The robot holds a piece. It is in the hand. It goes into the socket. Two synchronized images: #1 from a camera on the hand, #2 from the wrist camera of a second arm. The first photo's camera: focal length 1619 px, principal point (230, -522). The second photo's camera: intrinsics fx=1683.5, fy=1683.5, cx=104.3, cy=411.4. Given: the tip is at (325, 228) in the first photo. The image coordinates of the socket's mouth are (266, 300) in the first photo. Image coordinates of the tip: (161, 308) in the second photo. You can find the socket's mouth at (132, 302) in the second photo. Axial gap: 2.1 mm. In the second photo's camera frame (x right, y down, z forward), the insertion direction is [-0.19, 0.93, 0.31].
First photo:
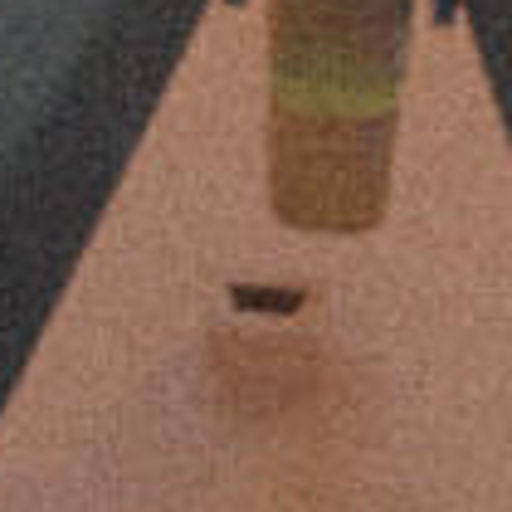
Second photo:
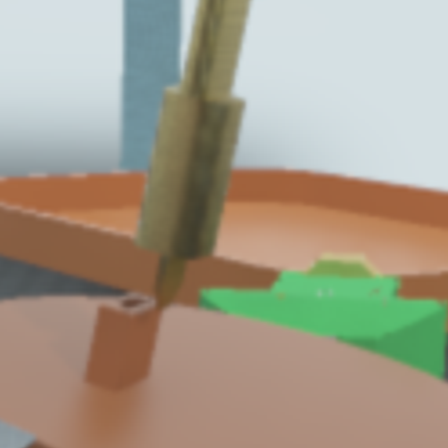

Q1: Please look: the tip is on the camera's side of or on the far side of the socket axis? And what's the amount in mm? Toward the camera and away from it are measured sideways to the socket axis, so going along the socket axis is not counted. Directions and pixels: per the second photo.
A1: 8 mm to the camera's side
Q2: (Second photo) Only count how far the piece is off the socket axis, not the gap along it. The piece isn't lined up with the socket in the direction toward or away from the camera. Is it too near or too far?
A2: Too near
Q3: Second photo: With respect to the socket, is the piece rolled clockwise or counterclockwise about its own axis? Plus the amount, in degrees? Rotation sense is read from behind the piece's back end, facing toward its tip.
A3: 0 degrees
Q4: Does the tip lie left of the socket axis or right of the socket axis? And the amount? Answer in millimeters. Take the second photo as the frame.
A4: 5 mm right
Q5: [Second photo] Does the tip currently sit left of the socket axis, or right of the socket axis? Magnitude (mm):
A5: 5 mm right
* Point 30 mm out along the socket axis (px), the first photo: (268, 163)
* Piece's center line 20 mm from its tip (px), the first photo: (330, 138)
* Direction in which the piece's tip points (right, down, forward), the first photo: [0.01, 0.77, 0.64]
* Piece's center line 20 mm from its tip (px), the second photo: (186, 187)
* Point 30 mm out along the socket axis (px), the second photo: (168, 124)
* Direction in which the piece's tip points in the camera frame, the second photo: [-0.18, 0.93, 0.31]
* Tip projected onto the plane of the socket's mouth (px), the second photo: (159, 321)
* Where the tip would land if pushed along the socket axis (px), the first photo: (324, 237)
